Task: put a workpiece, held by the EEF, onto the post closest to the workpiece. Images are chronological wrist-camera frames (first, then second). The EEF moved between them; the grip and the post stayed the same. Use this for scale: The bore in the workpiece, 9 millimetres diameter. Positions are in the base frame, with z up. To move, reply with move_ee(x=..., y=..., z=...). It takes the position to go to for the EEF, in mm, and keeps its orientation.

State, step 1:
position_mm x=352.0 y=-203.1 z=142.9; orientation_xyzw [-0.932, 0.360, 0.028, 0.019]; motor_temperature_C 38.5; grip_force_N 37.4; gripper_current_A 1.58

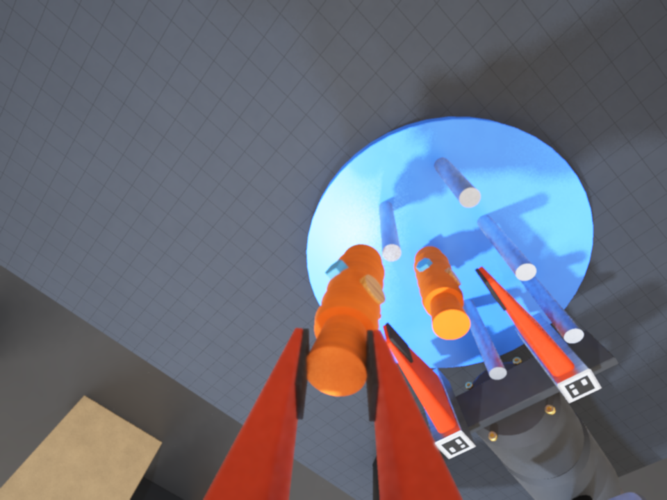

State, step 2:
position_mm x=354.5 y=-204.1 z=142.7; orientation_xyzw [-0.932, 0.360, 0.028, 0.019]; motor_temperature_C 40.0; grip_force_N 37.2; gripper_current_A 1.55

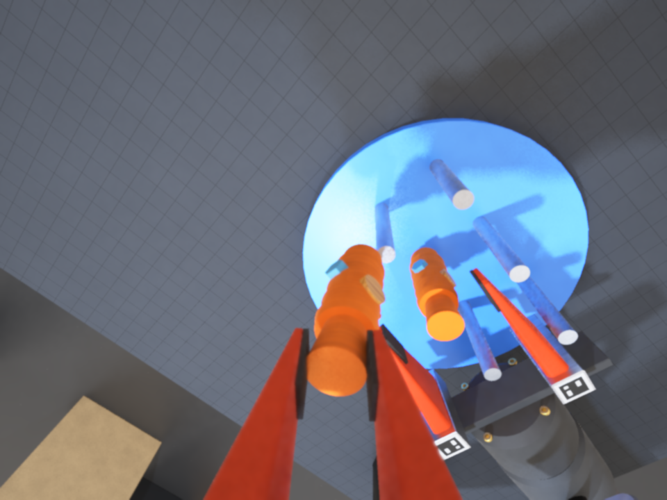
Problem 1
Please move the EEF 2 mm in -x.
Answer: move_ee(x=352.5, y=-204.1, z=142.7)
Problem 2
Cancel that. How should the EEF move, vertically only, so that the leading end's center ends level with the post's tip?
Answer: move_ee(x=354.5, y=-204.1, z=138.8)
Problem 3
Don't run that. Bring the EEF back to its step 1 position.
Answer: move_ee(x=352.0, y=-203.1, z=142.9)
